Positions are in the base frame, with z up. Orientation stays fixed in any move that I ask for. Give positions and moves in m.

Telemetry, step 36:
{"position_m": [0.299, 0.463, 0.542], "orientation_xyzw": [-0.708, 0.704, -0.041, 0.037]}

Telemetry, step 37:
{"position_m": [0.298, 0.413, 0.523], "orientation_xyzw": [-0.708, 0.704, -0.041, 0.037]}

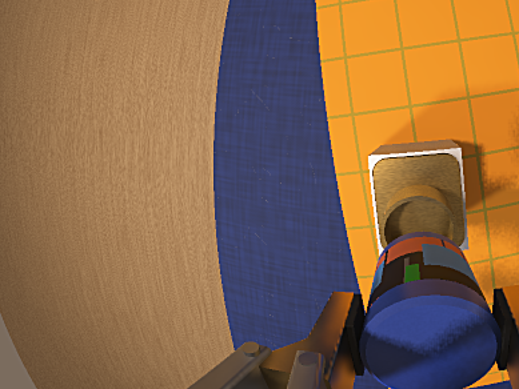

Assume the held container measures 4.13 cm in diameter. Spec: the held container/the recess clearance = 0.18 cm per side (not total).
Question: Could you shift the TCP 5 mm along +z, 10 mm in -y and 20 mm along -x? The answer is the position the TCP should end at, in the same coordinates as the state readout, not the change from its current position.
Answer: [0.278, 0.403, 0.528]
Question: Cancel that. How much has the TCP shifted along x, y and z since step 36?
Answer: [-0.001, -0.050, -0.019]
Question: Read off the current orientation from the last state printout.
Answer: [-0.708, 0.704, -0.041, 0.037]
